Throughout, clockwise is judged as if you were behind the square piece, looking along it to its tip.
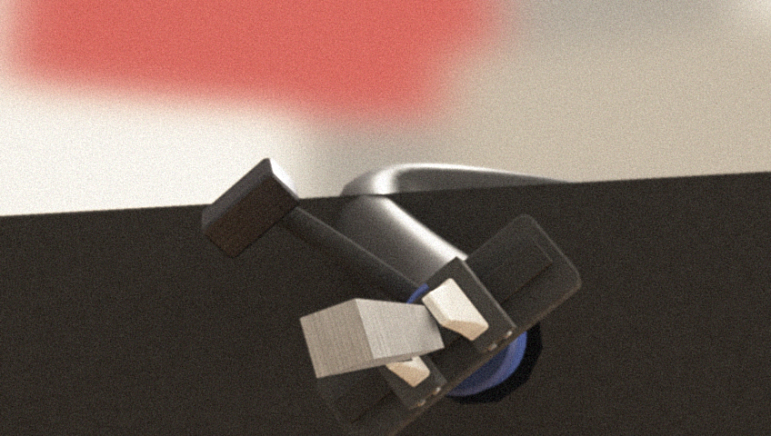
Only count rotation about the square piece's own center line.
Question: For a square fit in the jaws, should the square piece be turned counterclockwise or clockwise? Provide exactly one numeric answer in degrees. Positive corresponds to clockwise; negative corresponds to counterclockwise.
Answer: 20
